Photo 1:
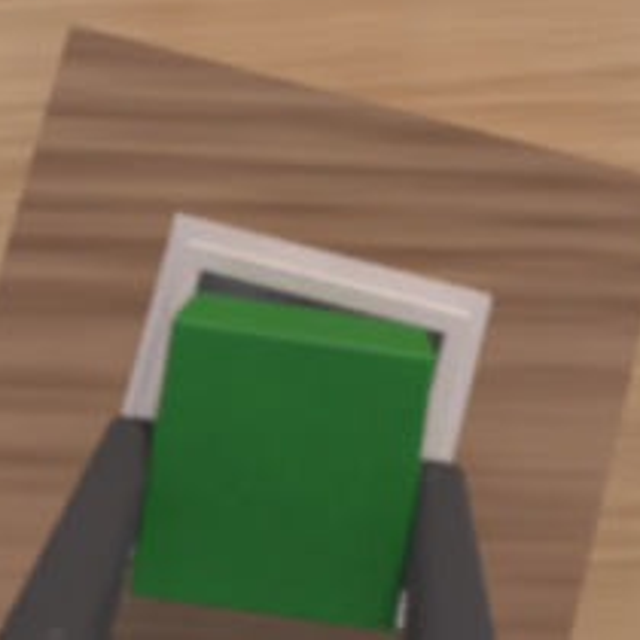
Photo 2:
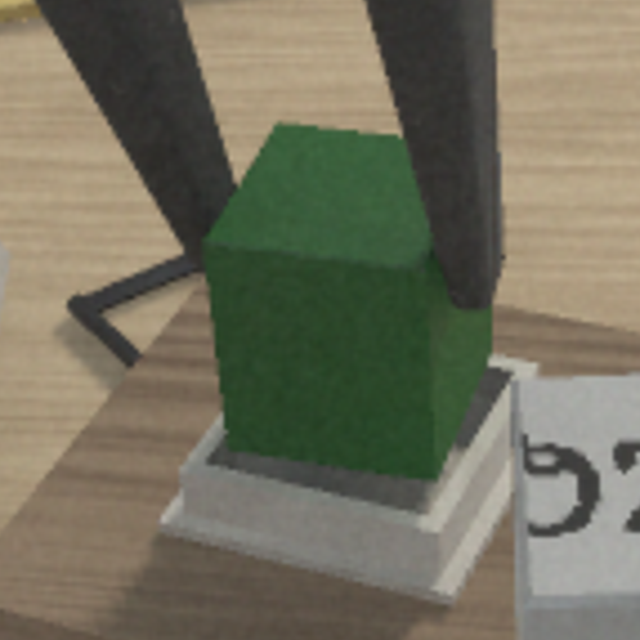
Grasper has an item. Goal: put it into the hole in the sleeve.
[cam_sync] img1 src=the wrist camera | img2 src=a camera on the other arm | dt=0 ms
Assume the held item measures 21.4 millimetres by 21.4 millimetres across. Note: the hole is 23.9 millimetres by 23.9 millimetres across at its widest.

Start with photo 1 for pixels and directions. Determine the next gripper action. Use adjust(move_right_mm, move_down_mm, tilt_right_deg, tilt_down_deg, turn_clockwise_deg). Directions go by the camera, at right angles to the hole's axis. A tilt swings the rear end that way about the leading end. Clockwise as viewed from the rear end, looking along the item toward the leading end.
adjust(-0.1, 0.4, 0, 0, 6)
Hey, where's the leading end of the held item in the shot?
[291, 425]
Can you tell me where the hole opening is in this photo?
[290, 428]
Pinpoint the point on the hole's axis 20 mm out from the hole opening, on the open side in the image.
[284, 465]
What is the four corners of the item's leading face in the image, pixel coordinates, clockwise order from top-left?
[195, 291], [422, 324], [388, 562], [156, 529]
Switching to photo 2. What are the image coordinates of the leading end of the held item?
[363, 401]
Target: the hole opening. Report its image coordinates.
[362, 416]
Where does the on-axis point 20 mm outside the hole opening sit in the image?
[350, 253]
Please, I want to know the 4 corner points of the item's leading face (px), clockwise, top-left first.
[295, 325], [493, 352], [436, 484], [227, 452]
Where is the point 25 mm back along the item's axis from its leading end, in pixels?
[347, 193]
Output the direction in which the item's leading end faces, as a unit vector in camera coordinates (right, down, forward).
[0.07, 0.78, 0.62]
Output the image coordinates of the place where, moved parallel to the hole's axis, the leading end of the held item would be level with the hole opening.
[364, 413]
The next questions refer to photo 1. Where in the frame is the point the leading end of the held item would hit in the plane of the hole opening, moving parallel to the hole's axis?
[291, 423]
